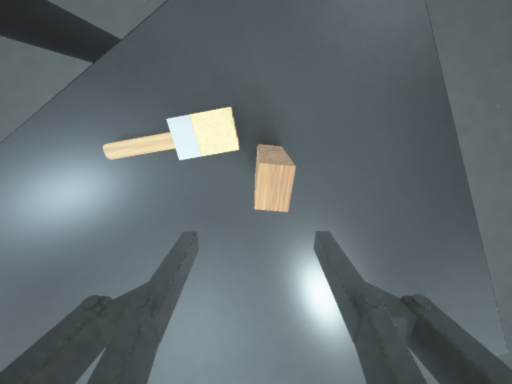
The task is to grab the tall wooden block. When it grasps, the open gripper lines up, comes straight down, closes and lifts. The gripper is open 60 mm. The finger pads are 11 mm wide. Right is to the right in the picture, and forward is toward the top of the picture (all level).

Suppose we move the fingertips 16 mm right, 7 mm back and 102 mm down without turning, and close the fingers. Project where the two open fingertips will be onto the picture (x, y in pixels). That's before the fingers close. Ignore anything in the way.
(242, 185) and (302, 185)

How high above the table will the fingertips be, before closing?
59 mm

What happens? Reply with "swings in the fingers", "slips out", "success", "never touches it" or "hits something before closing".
success

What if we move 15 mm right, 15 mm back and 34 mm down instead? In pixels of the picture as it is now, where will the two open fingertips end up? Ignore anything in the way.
(234, 230) and (320, 230)

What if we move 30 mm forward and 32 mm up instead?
(161, 221) and (351, 221)

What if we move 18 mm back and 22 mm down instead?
(209, 244) and (302, 244)

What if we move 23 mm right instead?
(242, 240) and (358, 239)
